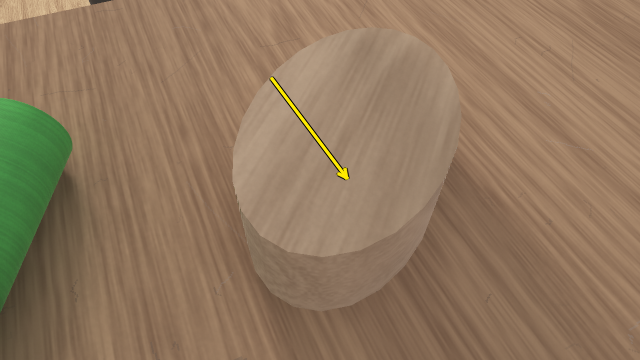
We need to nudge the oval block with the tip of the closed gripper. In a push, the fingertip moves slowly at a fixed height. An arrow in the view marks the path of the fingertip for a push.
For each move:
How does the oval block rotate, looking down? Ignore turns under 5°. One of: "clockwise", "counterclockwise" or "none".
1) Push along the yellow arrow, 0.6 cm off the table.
none
